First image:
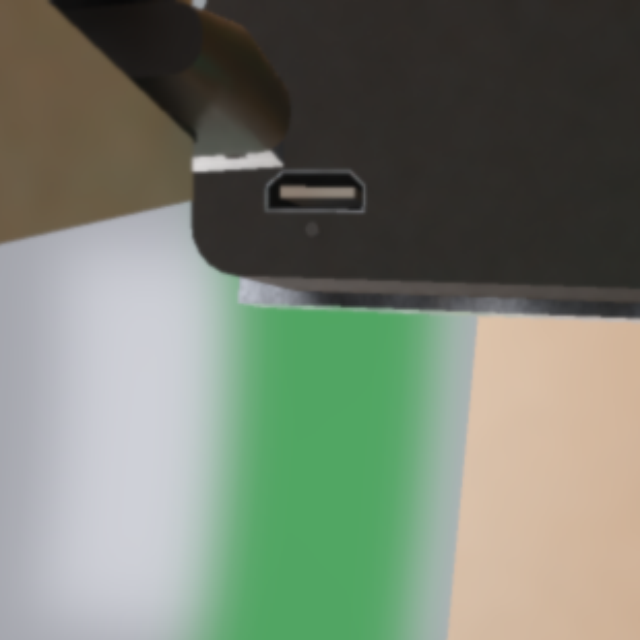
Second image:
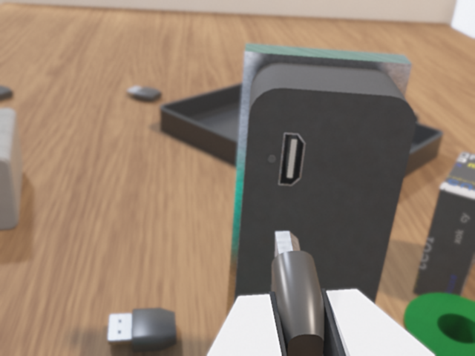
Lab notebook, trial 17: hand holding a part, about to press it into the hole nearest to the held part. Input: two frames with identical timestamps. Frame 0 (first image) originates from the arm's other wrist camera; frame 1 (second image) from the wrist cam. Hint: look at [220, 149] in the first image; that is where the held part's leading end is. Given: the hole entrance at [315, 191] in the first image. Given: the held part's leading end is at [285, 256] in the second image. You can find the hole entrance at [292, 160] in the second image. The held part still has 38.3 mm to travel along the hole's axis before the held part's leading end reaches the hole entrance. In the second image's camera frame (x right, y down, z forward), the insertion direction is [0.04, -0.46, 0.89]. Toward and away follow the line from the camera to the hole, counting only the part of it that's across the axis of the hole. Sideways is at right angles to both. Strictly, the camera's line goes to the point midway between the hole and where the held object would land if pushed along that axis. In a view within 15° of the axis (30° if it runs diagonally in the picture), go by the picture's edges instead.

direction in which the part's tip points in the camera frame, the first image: [0.16, -0.02, 0.99]
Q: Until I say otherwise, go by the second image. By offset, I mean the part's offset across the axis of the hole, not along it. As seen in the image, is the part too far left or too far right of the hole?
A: Too far left
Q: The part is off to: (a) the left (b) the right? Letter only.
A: a
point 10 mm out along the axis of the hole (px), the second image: [294, 177]
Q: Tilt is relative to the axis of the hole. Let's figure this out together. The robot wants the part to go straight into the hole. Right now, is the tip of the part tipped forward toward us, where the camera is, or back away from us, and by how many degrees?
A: Forward toward us, 8 degrees.
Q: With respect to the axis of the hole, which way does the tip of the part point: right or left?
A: left
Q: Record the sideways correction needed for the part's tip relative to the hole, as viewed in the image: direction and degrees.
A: Right, 4°
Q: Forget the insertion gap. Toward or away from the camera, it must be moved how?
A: Toward the camera
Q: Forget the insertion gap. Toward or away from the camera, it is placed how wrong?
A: Too far away from the camera
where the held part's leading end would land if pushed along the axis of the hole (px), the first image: [340, 211]
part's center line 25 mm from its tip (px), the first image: [118, 50]
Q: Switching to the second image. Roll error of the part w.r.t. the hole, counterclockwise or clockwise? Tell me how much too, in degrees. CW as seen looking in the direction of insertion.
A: counterclockwise, 5°
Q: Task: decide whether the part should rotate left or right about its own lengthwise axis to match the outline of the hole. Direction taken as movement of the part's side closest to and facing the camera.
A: right
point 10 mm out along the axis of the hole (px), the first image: [288, 177]
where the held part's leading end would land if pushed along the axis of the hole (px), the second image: [280, 172]
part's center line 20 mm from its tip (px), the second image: [299, 333]
